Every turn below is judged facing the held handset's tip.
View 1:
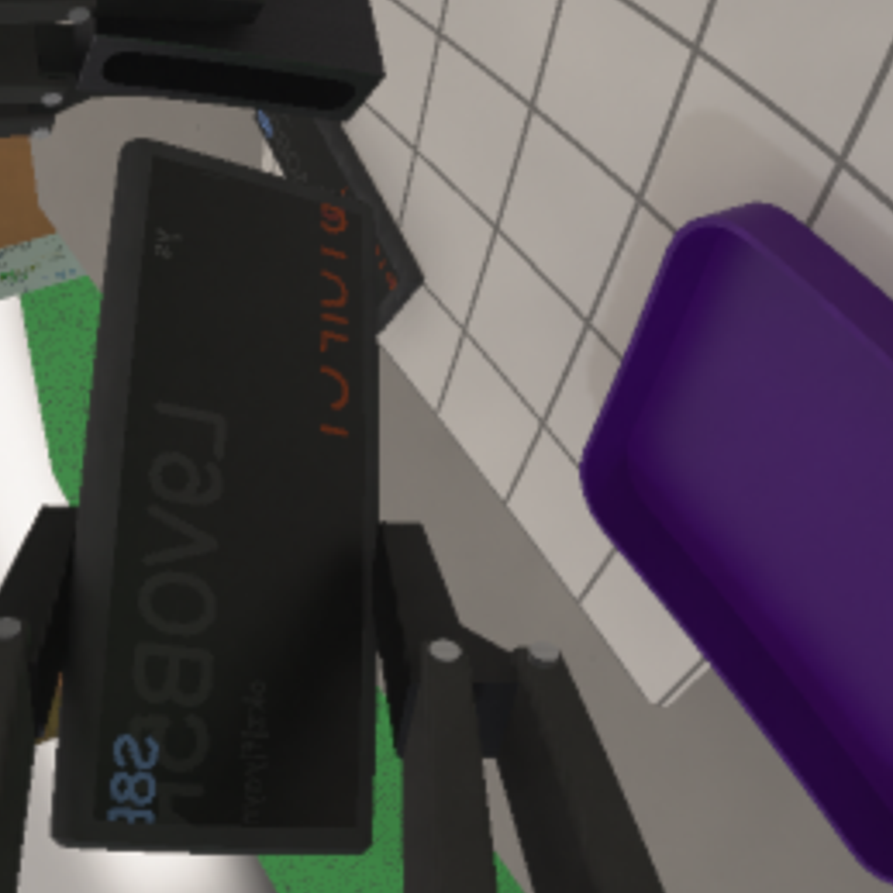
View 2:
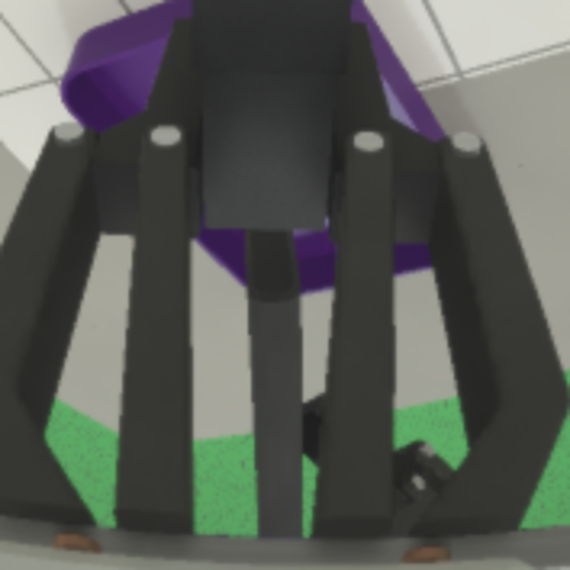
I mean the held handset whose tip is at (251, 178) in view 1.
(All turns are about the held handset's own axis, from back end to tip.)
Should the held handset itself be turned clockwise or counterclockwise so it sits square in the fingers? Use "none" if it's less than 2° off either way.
Clockwise

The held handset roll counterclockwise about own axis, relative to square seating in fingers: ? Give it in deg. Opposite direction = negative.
22
